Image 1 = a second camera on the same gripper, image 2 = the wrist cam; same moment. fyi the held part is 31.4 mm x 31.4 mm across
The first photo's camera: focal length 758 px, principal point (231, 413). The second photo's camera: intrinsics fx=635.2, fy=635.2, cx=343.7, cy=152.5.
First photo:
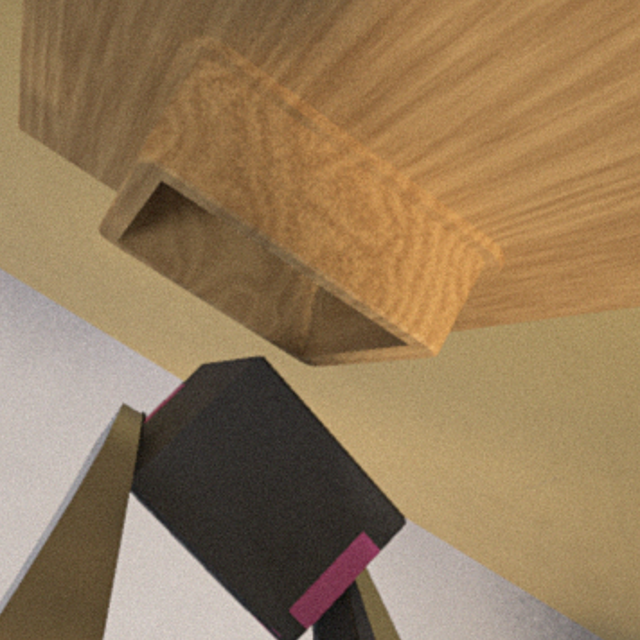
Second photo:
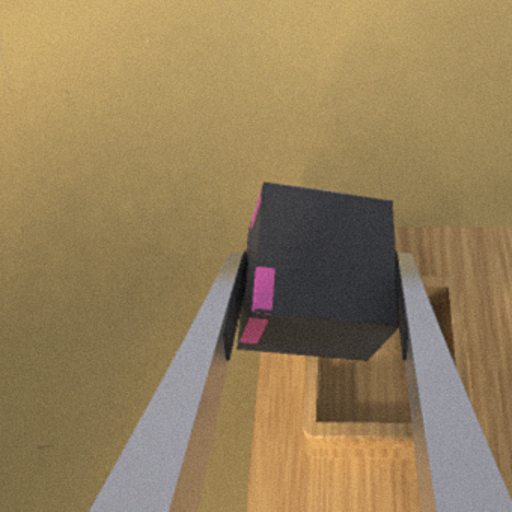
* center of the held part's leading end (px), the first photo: (297, 432)
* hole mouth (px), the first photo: (245, 287)
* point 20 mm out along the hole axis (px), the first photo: (174, 415)
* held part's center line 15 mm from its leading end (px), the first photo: (228, 501)
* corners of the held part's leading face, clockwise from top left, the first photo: (208, 363), (264, 356), (404, 516), (321, 488)
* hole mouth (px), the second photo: (386, 350)
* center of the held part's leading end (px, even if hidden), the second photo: (305, 293)
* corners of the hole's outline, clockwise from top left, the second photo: (320, 286), (448, 286), (461, 423), (315, 422)
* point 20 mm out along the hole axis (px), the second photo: (388, 322)
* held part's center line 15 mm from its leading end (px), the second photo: (319, 268)
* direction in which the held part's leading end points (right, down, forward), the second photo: [-0.27, 0.57, 0.78]
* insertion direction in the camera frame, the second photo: [0.03, 0.58, 0.81]
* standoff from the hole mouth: 12.1 mm
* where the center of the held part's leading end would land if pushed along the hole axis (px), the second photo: (308, 312)
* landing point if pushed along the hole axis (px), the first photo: (333, 365)

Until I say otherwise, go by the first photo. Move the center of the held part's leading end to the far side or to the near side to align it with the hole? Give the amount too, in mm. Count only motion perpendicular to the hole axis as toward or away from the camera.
15.5 mm to the near side

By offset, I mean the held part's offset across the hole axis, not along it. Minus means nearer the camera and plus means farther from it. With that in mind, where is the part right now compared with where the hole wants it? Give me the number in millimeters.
+15.5 mm

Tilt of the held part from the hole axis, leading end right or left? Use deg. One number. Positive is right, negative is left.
17

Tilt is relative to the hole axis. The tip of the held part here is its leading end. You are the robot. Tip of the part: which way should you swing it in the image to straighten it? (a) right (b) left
b

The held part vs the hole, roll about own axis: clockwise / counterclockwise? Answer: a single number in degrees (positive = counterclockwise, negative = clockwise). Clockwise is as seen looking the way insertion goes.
1

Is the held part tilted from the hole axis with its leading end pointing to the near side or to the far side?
far side

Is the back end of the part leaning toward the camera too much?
Yes

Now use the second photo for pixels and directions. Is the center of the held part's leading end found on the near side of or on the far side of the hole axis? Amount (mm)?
11.8 mm to the far side

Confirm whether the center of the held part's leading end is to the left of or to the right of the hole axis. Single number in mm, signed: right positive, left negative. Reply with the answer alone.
-19.4

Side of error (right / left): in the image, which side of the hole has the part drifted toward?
Left
